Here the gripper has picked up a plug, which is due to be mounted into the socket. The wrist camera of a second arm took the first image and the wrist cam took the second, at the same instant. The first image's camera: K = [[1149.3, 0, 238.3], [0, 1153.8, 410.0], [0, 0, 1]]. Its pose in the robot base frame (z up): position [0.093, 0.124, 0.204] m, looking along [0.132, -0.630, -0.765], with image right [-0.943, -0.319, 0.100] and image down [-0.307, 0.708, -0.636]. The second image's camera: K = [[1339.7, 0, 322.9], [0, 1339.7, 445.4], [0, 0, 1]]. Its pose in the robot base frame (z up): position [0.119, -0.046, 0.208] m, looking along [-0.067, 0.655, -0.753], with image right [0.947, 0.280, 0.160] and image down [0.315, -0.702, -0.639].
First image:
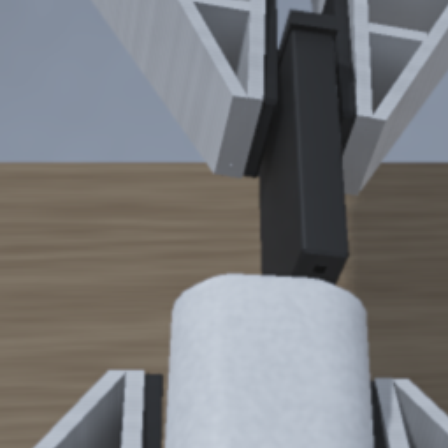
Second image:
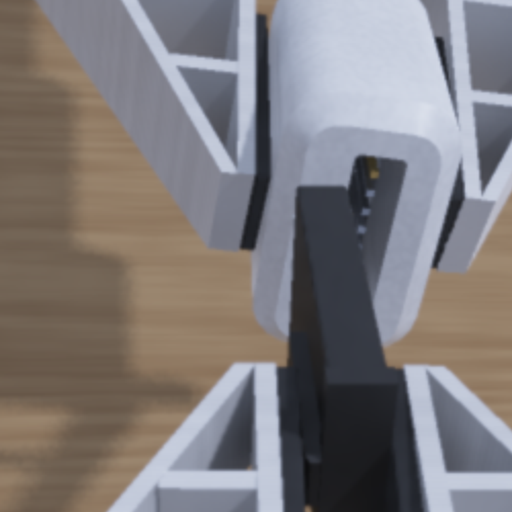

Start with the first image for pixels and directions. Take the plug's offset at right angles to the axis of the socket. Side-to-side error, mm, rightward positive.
5 mm

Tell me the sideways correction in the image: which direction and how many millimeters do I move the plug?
Left, 5 mm

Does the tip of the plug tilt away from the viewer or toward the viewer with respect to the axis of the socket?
away

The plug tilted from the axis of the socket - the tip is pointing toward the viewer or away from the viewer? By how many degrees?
2° away

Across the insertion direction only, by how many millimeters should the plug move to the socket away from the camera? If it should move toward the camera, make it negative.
-1 mm

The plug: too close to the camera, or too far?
Too far

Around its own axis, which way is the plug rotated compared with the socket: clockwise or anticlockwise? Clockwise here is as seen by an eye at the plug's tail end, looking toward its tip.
anticlockwise

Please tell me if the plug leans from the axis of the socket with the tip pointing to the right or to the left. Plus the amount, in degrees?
1° right

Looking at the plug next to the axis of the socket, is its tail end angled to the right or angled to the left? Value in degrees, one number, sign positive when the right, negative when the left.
-1
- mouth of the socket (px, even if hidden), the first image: (253, 351)
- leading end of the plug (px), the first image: (303, 306)
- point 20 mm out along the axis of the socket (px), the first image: (254, 189)
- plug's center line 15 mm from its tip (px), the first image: (297, 184)
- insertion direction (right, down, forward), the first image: [-0.01, 0.85, -0.52]
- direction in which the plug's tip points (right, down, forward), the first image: [0.01, 0.87, -0.49]
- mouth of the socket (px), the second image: (363, 238)
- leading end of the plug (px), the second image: (316, 267)
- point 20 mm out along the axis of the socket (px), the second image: (383, 371)
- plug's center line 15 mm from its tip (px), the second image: (333, 365)
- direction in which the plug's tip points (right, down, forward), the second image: [-0.10, -0.64, 0.76]
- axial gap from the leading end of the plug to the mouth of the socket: 6 mm
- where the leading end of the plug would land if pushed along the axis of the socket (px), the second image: (312, 233)
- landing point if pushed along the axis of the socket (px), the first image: (304, 354)

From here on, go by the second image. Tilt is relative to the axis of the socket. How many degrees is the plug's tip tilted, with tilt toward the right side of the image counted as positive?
-2°

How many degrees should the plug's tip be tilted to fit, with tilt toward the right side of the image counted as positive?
2°
